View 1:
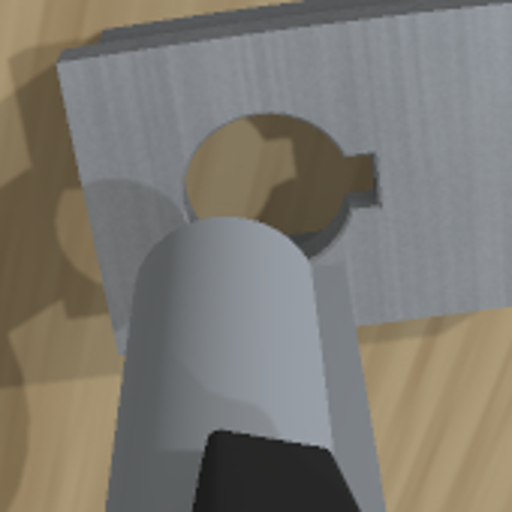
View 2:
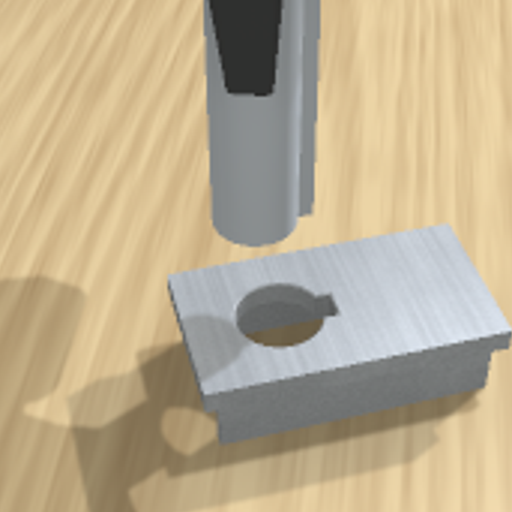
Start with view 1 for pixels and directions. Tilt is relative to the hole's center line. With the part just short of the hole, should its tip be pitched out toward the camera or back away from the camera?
Back away from the camera
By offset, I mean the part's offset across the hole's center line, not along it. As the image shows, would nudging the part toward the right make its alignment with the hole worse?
No
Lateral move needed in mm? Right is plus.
5 mm
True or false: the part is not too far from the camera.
True
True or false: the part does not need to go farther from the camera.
False
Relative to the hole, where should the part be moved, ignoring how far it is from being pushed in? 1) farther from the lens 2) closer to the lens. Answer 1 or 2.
1
